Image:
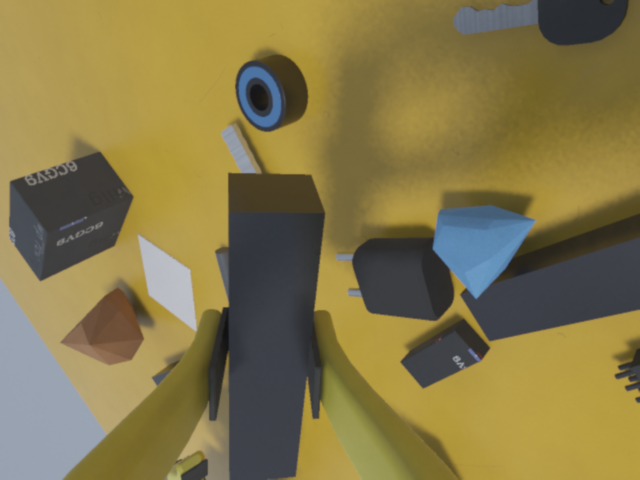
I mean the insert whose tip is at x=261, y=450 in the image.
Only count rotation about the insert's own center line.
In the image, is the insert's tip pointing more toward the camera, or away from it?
away
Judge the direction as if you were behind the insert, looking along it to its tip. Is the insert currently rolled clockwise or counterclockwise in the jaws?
counterclockwise
